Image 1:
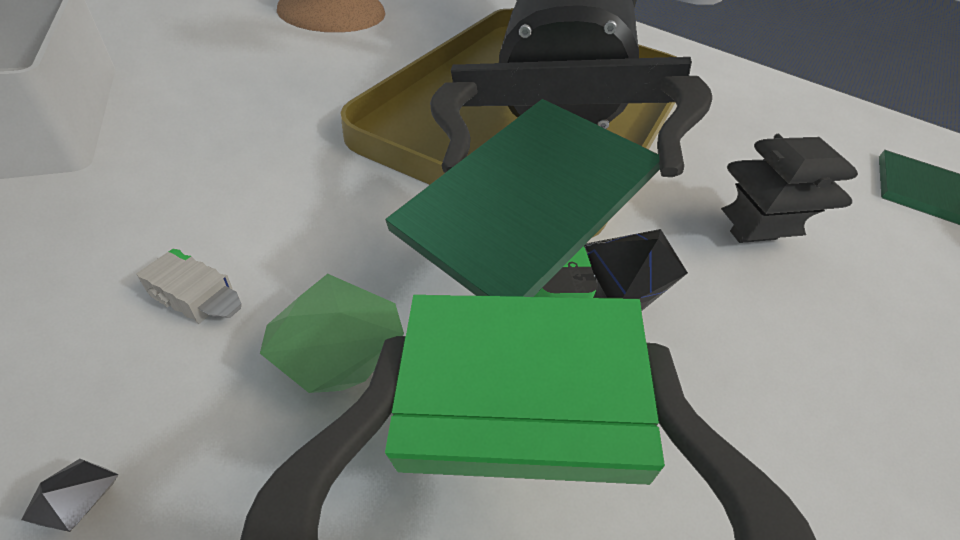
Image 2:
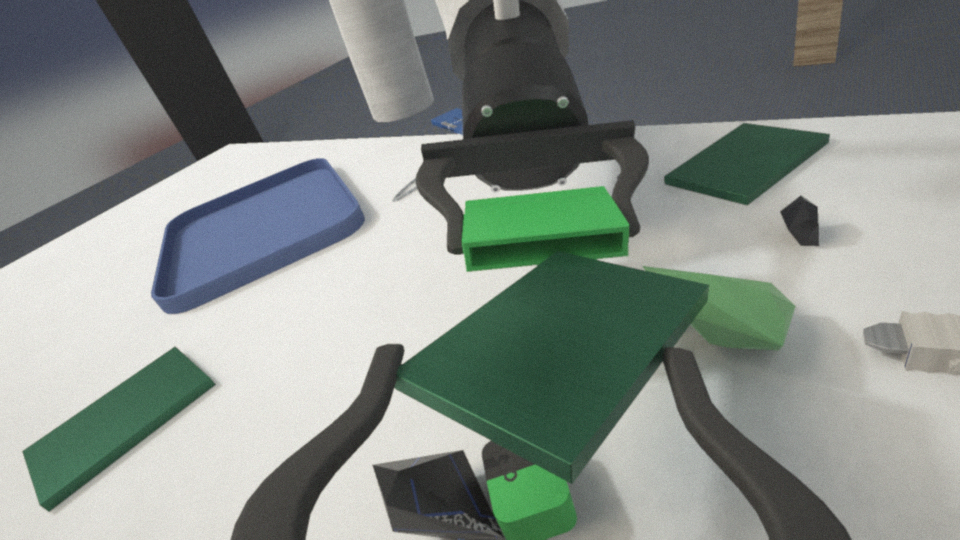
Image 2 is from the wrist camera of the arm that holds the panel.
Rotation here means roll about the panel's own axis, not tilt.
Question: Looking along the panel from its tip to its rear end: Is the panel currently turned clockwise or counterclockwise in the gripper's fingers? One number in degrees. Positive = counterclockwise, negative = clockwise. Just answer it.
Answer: -4
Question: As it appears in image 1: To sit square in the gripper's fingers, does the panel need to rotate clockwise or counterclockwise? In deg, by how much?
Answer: counterclockwise, 4°
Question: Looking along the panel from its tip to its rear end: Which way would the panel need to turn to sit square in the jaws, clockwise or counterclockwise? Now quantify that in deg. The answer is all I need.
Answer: counterclockwise, 4°
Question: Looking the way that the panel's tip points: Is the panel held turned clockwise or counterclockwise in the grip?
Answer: counterclockwise
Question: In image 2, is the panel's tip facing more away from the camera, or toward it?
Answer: away
